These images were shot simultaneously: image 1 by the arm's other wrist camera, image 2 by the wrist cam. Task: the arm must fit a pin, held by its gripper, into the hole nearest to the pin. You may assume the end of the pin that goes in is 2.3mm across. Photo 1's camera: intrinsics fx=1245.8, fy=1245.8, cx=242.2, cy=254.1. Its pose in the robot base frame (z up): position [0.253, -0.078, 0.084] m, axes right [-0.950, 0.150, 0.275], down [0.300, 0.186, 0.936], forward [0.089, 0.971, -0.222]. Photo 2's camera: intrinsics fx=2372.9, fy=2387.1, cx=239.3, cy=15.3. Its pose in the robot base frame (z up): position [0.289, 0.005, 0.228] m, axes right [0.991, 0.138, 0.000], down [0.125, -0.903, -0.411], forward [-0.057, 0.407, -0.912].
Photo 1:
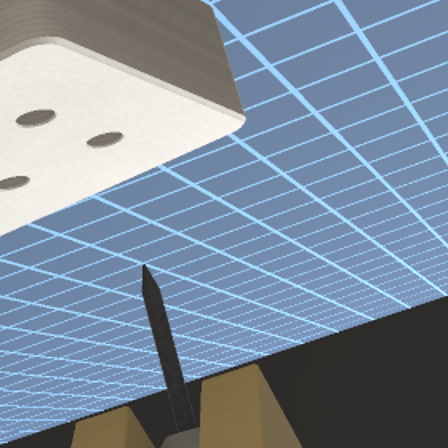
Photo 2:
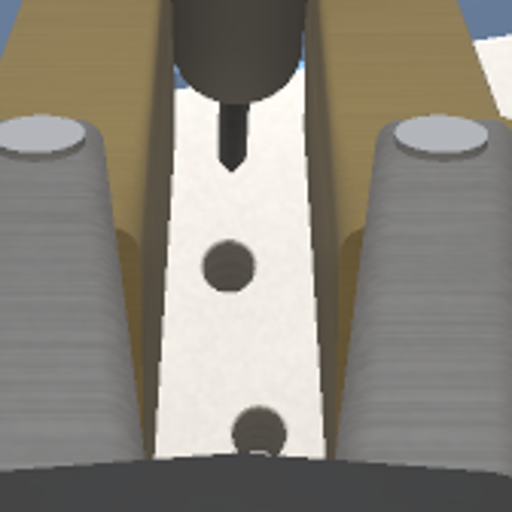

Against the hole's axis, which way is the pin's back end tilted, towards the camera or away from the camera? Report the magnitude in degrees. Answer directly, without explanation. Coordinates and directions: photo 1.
away, 2 degrees
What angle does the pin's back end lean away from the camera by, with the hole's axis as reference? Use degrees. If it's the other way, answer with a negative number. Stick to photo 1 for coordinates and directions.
+2
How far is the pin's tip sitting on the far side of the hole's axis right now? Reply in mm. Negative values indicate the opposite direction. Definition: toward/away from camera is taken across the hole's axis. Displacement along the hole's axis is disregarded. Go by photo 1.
+2.7
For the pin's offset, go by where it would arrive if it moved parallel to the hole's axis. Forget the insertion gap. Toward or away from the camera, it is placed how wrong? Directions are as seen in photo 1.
Too far away from the camera
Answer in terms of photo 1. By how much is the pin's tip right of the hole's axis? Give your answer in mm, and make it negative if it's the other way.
+0.6
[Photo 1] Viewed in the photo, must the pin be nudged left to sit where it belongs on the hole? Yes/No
Yes
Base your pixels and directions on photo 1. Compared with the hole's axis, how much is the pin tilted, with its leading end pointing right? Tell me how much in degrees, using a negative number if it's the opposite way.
0
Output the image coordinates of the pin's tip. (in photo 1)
[143, 264]
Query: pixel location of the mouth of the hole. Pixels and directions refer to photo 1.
[104, 140]
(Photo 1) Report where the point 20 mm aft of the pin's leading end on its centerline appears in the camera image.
[184, 419]
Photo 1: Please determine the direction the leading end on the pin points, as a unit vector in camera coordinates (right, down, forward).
[-0.27, -0.95, 0.18]
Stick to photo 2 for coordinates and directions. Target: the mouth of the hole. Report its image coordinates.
[228, 267]
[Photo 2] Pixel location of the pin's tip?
[231, 171]
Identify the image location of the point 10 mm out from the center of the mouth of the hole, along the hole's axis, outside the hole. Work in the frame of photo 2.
[228, 228]
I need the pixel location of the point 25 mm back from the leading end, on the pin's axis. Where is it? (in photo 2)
[237, 36]
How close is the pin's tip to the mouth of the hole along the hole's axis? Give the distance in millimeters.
16.2 mm
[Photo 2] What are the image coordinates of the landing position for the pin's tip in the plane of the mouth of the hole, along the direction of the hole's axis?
[231, 236]
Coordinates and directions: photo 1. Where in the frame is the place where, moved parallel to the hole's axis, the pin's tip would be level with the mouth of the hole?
[111, 145]
